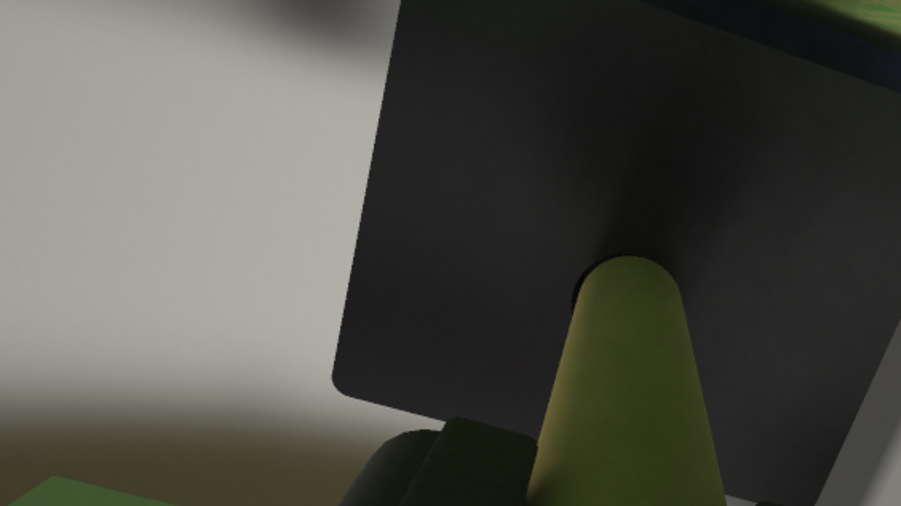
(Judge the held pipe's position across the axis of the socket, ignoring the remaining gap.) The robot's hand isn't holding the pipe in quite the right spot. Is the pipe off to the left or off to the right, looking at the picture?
It's off to the right.
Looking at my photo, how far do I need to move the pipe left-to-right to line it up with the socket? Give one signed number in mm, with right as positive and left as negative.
-1 mm
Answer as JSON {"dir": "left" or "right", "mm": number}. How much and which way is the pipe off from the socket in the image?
{"dir": "right", "mm": 1}
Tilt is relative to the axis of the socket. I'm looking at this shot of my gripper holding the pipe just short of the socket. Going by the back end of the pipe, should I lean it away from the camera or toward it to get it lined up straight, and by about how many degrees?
Away from the camera, 3.7°
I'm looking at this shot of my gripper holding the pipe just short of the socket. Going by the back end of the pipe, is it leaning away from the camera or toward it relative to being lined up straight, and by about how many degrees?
Toward the camera, 3.7°
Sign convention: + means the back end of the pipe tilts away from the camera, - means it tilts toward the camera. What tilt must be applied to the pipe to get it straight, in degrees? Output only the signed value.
+3.7
